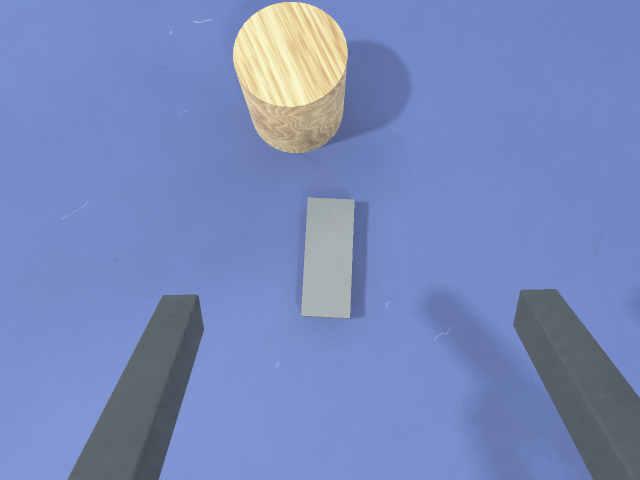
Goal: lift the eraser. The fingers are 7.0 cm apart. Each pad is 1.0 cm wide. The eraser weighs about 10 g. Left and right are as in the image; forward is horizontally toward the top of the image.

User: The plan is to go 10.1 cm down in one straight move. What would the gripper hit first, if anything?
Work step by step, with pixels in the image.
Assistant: Path of the gripper's tip: (358, 311) to (343, 324)
Height above the table: 12.1 cm to 2.0 cm
Nothing is in the way.
Answer: Nothing
